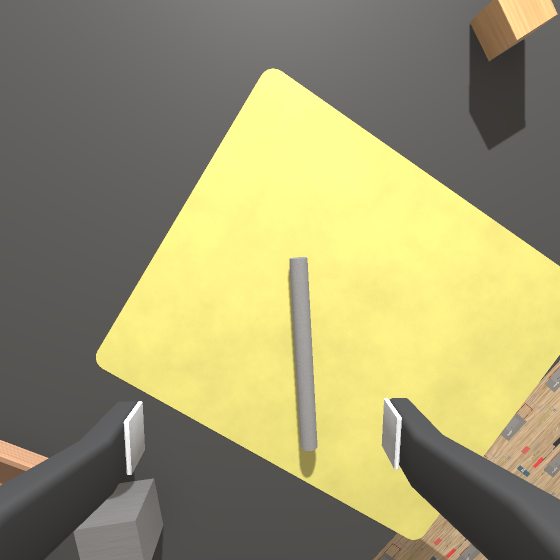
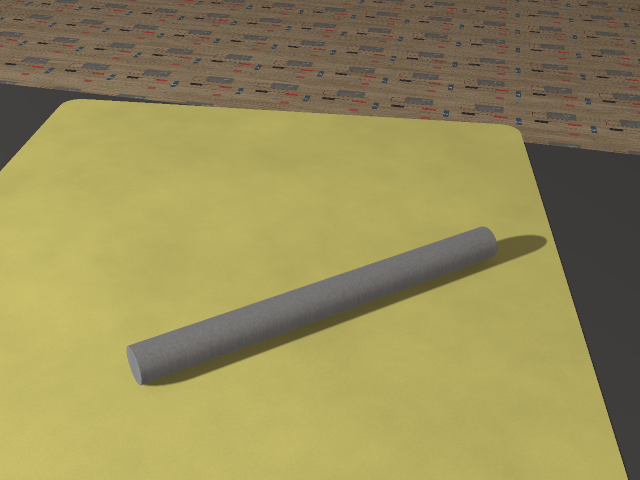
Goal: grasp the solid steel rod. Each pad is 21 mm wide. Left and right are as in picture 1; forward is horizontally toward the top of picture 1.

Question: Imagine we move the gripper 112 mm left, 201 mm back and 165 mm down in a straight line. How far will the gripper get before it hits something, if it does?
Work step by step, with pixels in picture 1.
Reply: Path of the gripper's tip: [264, 423] to [144, 533]
Height above the table: 192 mm to 27 mm
After 241 mm, a finger hits the steel cube at [94, 526].
Answer: About 241 mm
